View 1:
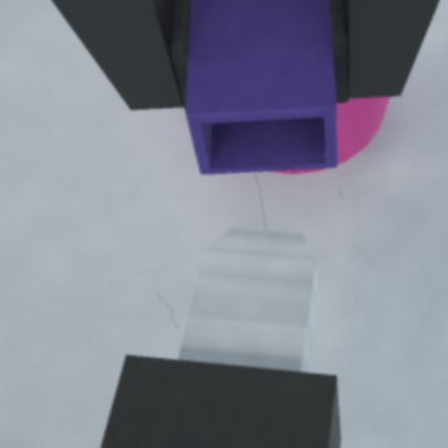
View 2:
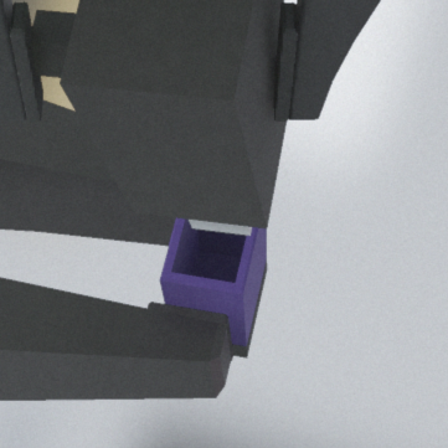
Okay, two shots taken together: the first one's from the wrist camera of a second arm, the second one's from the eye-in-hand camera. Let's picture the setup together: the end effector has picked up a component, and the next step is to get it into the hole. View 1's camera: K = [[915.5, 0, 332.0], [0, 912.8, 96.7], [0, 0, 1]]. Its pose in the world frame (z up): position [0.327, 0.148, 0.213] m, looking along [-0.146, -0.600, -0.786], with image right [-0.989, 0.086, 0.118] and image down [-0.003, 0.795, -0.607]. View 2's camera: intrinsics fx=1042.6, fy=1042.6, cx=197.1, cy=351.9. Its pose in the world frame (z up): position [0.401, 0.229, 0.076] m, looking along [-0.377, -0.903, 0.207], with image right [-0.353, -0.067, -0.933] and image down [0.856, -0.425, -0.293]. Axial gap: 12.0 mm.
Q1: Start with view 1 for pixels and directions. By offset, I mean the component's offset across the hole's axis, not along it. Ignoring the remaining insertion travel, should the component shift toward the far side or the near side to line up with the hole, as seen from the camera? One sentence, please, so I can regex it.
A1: It should shift toward the near side.

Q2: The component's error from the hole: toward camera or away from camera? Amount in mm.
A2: Away from camera, 3.9 mm.

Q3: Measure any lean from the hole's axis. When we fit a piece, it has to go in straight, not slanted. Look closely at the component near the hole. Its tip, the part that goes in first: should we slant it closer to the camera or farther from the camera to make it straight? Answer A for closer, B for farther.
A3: A

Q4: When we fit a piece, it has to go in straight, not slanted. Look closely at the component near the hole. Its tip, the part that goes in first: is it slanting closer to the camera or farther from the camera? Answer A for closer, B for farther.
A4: B

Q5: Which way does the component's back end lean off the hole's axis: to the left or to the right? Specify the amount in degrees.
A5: left, 10°

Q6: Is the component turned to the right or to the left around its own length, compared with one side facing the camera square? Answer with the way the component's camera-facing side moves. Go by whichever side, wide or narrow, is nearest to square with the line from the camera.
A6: left

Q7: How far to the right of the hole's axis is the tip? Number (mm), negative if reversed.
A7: 0.3

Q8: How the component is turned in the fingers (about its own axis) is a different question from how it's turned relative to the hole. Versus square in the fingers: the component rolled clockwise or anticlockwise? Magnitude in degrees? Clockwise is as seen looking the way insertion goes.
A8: clockwise, 11°

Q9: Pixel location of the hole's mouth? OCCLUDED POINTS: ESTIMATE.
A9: (265,144)

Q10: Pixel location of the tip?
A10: (269,241)

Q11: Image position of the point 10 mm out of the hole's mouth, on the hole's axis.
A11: (266,211)

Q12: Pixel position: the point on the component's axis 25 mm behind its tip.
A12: (232,440)

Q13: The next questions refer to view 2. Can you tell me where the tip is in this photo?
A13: (233,202)

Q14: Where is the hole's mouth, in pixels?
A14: (213,237)

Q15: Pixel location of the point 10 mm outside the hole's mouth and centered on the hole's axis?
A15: (209,205)

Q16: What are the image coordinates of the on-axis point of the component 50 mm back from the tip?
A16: (176,27)

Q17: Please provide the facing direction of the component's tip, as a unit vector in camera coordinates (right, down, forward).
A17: [0.16, 0.25, 0.96]

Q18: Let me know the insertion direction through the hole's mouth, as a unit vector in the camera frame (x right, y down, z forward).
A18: [0.07, 0.40, 0.92]

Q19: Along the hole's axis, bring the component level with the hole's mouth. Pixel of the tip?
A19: (236,240)

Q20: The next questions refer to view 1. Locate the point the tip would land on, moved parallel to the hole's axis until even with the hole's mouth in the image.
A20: (267,160)

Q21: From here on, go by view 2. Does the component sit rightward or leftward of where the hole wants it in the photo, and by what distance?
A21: Rightward, 3.7 mm

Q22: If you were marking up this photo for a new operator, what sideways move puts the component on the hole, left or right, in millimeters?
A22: Left, 3.7 mm
